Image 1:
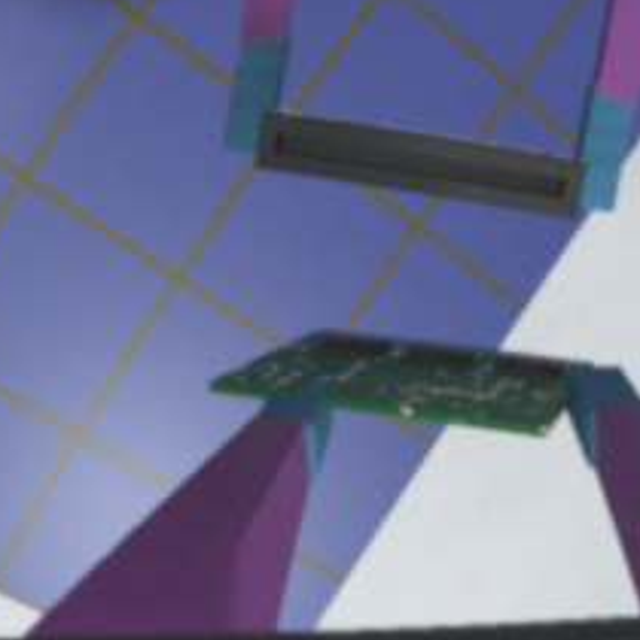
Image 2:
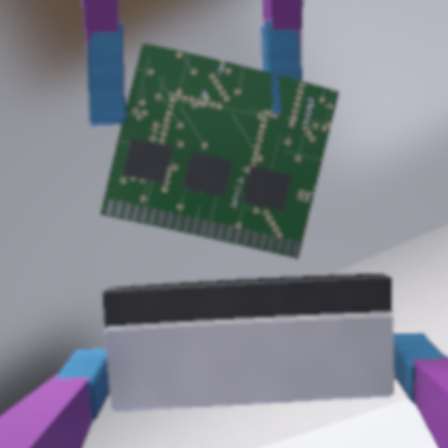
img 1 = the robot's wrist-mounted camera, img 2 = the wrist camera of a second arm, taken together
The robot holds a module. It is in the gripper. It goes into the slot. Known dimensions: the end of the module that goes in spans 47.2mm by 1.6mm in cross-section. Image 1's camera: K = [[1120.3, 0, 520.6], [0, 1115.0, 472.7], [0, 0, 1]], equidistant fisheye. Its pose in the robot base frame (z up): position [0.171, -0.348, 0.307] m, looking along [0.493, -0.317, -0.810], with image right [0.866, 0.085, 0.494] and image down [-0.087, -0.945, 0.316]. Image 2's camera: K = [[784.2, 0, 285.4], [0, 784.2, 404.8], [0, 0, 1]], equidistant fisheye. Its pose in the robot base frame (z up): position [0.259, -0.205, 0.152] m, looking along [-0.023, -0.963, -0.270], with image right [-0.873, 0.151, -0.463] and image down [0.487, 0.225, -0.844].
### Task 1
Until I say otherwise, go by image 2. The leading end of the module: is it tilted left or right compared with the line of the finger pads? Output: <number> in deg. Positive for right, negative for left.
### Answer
-16

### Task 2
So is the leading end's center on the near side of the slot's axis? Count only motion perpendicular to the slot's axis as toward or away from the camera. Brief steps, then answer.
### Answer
Leading end at [199, 236], slot at [246, 280]
Gap along the axis ≈ 8.5 mm
Pushed straight in, it lands at [201, 273]
Its miss has a component of 9.2 px to the far side
Scale that way ≈ 0.32 px/mm
Offset = 9.2 / 0.32 = 28.7 mm
Final answer: no

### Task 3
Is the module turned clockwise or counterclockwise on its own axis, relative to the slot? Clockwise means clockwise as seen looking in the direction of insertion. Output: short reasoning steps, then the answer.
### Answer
Across its leading end, its midline runs from [101, 215] to [296, 259]
Matched to the slot, that would run from [103, 215] to [297, 259]
So it's rolled about 6° counterclockwise
Final answer: counterclockwise

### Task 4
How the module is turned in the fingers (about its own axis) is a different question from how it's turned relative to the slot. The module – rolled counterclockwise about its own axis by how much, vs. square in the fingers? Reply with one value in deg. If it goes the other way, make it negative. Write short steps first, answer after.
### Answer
Across its leading end, its midline runs from [101, 215] to [296, 259]
Square in the fingers, that would run from [101, 215] to [294, 258]
So it's rolled about 6° clockwise
Final answer: -6

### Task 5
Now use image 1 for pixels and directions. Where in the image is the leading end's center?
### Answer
[452, 348]

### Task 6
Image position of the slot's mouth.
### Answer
[420, 164]

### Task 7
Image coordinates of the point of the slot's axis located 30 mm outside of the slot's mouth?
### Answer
[417, 175]

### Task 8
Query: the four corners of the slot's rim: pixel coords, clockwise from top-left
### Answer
[278, 131], [566, 178], [562, 199], [274, 152]

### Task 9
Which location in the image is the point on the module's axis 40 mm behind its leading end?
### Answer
[372, 405]

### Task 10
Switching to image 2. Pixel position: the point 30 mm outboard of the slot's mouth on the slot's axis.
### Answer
[239, 127]

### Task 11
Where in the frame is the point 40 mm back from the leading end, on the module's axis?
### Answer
[240, 71]

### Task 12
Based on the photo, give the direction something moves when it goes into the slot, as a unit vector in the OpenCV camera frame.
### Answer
[0.04, 0.97, 0.23]

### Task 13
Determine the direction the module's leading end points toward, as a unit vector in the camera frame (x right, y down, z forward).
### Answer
[-0.23, 0.95, 0.19]

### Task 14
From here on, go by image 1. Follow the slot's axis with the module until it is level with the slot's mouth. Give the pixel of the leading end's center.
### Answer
[452, 337]

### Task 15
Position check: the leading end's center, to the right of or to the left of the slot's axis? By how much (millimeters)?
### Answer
right, 4.9 mm

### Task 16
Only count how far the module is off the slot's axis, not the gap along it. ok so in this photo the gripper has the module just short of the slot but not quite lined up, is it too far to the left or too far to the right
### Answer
too far to the right
